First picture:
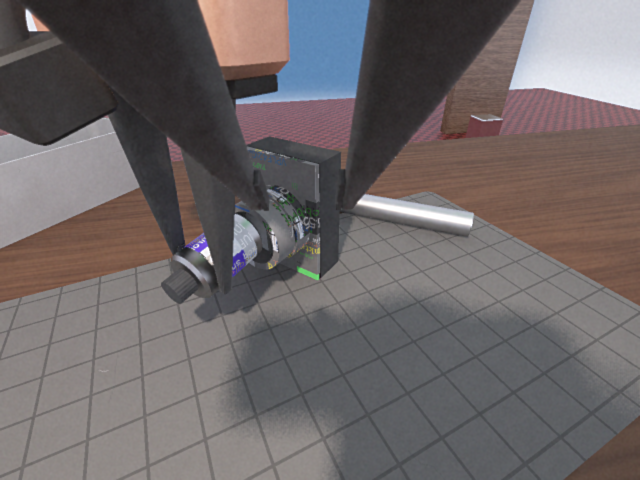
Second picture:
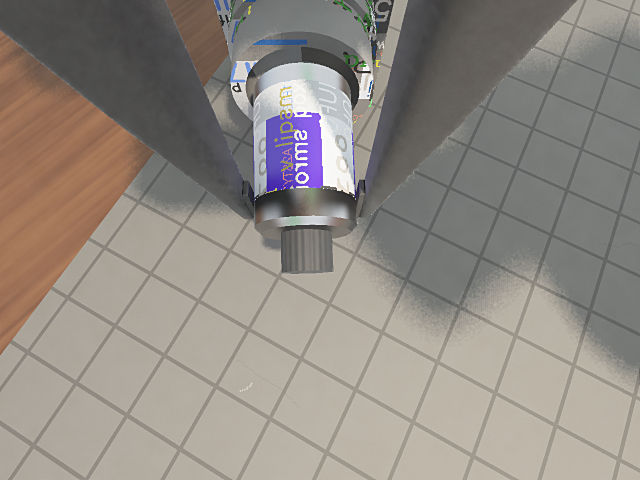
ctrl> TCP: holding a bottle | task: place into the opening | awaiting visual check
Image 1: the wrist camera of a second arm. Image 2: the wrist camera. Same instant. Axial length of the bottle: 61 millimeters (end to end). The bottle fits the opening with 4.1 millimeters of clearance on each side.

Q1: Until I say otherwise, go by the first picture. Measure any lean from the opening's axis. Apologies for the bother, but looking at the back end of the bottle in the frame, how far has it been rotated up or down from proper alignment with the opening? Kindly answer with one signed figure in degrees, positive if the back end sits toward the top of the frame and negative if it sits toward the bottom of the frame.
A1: -6°
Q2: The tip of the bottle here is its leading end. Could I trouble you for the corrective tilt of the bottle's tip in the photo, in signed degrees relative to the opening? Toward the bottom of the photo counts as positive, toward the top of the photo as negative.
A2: +6°
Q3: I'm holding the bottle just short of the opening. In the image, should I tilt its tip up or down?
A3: Down
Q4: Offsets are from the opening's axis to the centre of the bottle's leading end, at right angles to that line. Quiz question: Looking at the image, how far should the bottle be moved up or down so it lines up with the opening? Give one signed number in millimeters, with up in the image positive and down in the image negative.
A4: -5 mm
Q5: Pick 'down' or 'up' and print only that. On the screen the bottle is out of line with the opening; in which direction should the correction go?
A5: down
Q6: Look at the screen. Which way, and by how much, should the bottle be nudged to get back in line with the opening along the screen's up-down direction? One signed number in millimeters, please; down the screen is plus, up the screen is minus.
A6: +5 mm
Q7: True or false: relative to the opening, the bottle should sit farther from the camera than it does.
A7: True
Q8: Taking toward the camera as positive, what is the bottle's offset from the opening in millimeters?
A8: 4 mm
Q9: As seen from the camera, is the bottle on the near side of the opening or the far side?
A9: near
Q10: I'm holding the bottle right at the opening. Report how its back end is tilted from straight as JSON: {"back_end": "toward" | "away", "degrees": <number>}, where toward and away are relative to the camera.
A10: {"back_end": "away", "degrees": 4}
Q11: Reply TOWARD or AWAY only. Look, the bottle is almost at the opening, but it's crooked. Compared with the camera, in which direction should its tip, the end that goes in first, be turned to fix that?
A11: AWAY
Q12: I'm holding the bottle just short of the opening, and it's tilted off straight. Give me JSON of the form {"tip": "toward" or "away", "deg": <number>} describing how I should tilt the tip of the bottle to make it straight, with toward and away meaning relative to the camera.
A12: {"tip": "away", "deg": 4}
